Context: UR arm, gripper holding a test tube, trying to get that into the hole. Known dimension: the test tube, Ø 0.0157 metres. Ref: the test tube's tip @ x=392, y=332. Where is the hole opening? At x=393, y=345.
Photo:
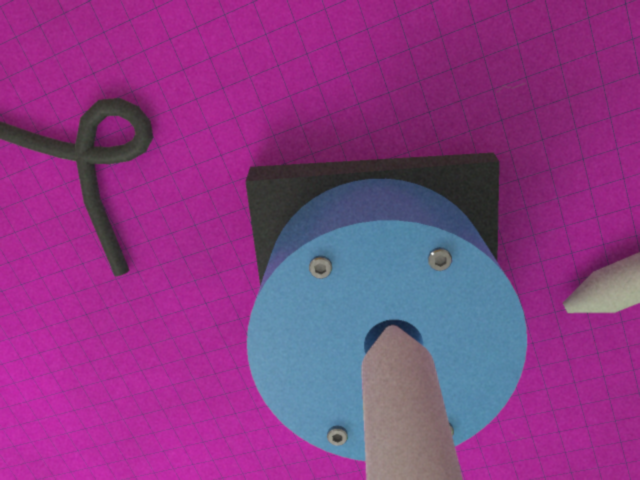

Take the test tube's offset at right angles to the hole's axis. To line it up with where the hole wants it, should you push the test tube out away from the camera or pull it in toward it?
Push out
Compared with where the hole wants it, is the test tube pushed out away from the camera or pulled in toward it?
Pulled in
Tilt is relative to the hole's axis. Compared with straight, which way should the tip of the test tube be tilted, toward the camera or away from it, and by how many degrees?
Away from the camera, 3°
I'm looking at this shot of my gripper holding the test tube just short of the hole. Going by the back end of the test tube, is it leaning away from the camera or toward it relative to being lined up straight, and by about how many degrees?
Away from the camera, 3°
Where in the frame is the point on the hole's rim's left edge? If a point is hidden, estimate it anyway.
x=364, y=349
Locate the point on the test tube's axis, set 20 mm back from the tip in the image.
x=400, y=386
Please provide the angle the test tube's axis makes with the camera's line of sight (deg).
34°
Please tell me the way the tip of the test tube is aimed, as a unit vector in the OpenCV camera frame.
[0.04, -0.40, 0.91]
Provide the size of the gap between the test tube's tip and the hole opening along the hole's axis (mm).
21 mm
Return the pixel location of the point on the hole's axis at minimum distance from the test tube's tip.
x=400, y=389
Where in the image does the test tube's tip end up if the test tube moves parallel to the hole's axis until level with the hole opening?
x=386, y=293
